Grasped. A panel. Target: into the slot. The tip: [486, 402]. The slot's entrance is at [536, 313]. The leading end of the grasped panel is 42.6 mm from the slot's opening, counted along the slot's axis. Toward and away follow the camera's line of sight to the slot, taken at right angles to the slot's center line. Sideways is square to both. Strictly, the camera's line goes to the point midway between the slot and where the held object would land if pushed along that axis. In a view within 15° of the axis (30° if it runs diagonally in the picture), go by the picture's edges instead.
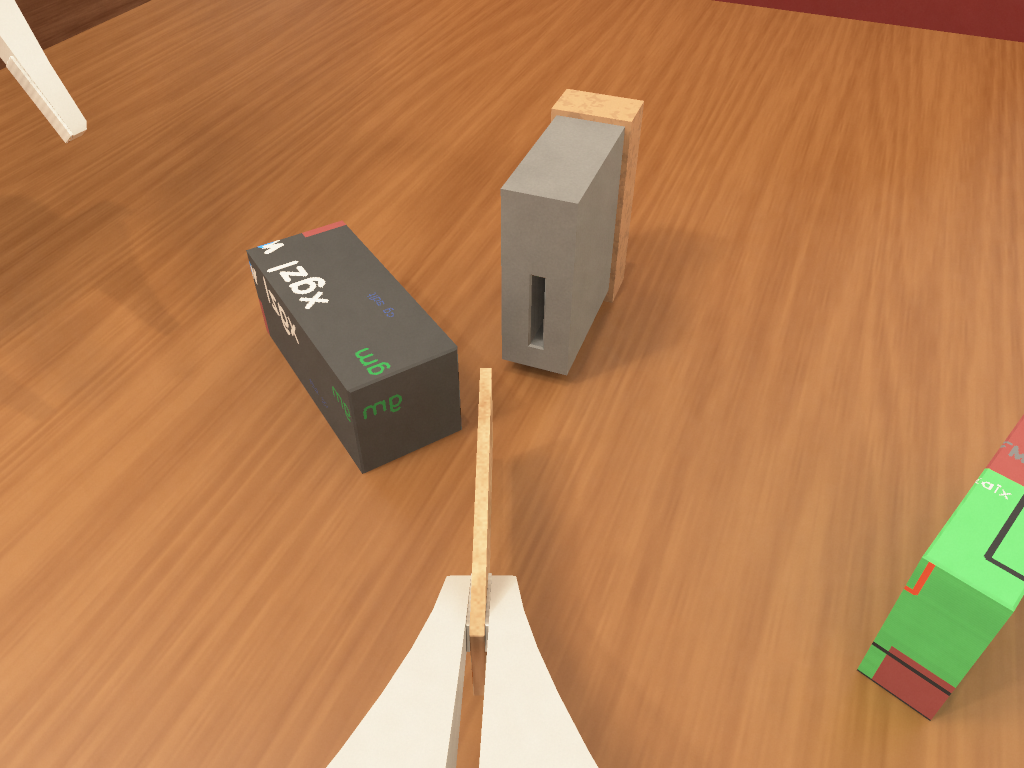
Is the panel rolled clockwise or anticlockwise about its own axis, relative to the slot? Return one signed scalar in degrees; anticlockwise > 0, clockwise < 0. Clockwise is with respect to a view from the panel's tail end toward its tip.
0
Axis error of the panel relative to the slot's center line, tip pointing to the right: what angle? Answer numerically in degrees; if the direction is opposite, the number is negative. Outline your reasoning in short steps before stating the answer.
Tip at [486, 402]
50 mm back along its center line: [482, 550]
If it were straight, that would be at [409, 537]
The difference has a component of 69.4 px to the right
At about 4.18 px/mm, that's 69.4 / 4.18 = 16.6 mm
Its tail end leans asin(16.6 / 50) = 19° that way, so its tip points to the left
So: -19
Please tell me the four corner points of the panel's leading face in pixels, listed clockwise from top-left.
[480, 367], [491, 367], [493, 433], [482, 433]
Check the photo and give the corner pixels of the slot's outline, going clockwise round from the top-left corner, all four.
[531, 276], [544, 279], [542, 348], [529, 345]
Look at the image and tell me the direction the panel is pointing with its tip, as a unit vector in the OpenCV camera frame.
[0.00, -0.69, 0.72]
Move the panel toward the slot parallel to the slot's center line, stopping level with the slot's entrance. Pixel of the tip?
[536, 314]
